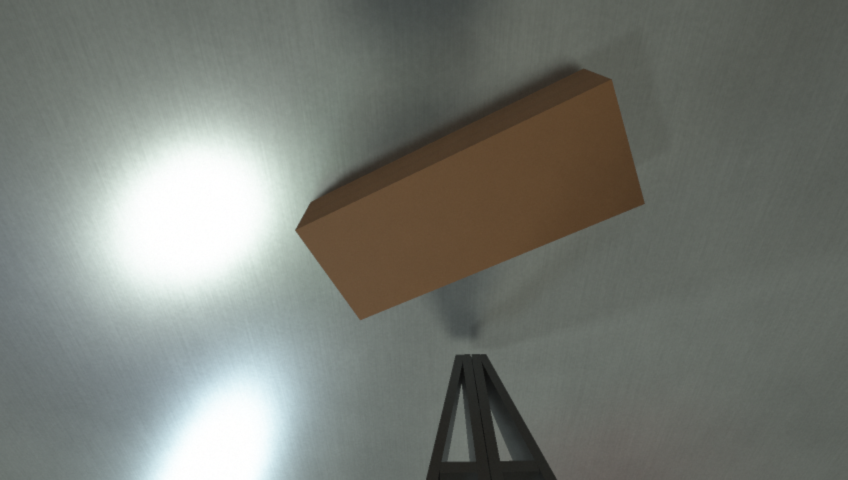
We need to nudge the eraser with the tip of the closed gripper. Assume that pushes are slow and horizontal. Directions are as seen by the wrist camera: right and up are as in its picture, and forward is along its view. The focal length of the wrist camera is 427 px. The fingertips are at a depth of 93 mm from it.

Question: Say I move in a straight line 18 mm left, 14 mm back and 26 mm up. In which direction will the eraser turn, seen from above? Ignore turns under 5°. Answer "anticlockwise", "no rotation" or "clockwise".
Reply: clockwise

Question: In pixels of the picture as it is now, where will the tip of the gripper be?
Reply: [380, 249]

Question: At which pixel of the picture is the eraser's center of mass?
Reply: [464, 202]

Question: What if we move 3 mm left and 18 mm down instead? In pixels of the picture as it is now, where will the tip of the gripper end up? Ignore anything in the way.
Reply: [457, 446]

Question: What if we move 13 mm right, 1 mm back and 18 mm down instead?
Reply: [529, 450]
